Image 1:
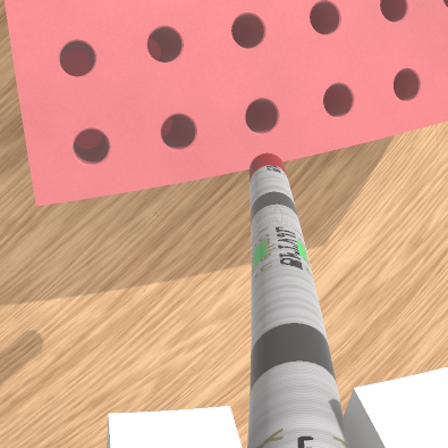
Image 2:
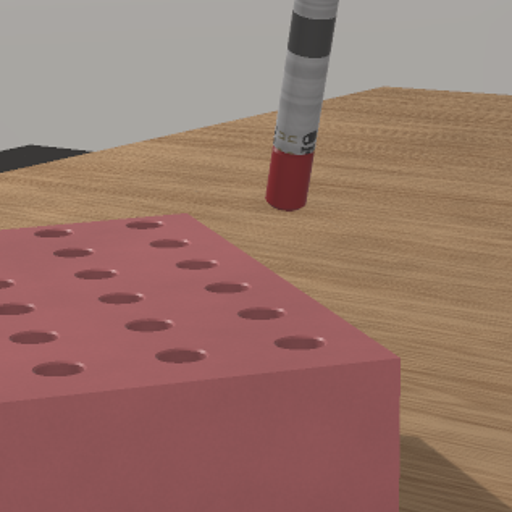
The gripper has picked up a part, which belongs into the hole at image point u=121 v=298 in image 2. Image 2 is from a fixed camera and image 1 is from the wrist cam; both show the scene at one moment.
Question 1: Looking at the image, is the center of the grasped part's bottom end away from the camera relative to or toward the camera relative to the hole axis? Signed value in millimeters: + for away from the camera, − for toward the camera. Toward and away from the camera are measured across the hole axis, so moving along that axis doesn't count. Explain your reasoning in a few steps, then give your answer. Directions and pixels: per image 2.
Image 2: leading end at (285, 203), hole at (121, 298)
Image 1: leading end at (266, 169), hole at (248, 31)
Let g be the gap along the axis, d the offset away from image 2's camera, and s the offset to the right in image 2
s ≈ 39.3 mm
In image 2 it looks 20.5 mm out along the axis: 0.97 g + 0.24 d - 0.01 s = 20.5
In image 1 it looks -5.4 mm out along the axis: 0.3 g + 0.88 d - 0.38 s = -5.4
Solving: g = 20.6 mm, d = 3.8 mm
So: 3.8
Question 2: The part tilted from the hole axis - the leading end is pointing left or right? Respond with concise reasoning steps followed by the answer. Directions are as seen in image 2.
Leading end at (285, 203)
30 mm back along its center line: (303, 84)
If it were straight, that would be at (283, 75)
The difference has a component of 18.0 px right
At about 4.39 px/mm, that's 18.0 / 4.39 = 4.1 mm
Its back end leans asin(4.1 / 30) = 8° that way, so its leading end points left
So: Left
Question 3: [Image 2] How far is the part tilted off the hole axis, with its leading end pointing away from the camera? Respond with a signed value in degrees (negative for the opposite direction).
15
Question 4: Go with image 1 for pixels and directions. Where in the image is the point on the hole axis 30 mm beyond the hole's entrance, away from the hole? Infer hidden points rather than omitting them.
(280, 20)
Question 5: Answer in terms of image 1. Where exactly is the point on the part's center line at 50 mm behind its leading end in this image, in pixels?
(275, 232)
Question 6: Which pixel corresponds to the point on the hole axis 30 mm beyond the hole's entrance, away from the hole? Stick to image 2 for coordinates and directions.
(116, 172)
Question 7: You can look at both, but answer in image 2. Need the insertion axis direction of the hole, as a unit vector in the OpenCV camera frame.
[0.04, 0.95, 0.32]
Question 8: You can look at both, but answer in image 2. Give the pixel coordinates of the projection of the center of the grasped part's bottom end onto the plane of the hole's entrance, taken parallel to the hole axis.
(286, 289)
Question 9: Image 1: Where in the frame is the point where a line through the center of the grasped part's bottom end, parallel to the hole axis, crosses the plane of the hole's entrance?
(245, 160)
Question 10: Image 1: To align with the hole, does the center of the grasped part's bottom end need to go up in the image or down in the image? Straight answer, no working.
Up
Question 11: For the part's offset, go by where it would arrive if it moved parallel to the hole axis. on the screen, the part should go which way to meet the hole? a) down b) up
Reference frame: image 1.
b
